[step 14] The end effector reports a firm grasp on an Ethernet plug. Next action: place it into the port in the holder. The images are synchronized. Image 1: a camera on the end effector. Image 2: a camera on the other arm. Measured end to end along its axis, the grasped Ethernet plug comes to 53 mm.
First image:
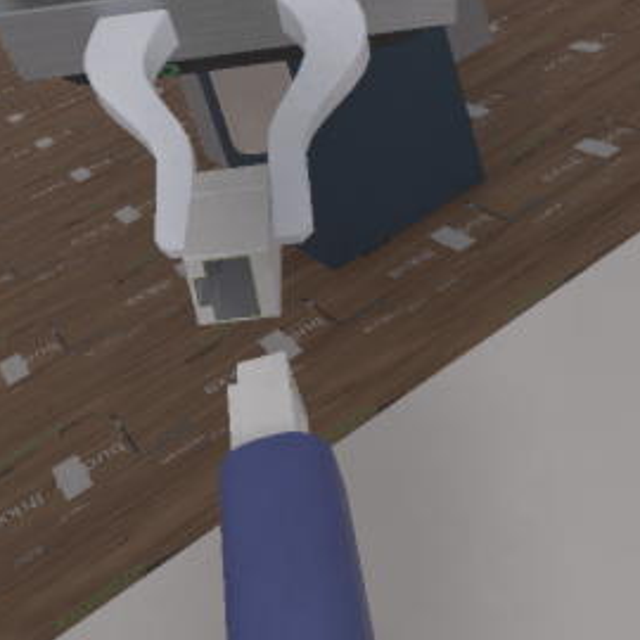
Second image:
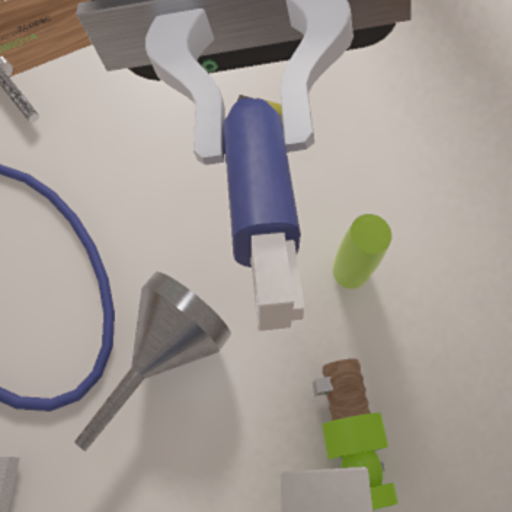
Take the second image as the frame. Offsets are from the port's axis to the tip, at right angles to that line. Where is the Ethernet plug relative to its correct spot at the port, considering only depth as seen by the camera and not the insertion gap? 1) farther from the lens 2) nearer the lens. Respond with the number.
2
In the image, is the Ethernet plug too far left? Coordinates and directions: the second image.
Yes
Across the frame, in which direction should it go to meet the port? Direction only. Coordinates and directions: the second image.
right
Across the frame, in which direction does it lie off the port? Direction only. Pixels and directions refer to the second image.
left
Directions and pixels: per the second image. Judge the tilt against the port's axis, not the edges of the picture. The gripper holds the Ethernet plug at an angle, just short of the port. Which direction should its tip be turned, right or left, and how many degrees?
Left, 6 degrees
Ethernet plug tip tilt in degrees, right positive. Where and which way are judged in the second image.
6
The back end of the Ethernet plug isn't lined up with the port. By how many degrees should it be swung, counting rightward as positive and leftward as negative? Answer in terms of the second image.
+6°
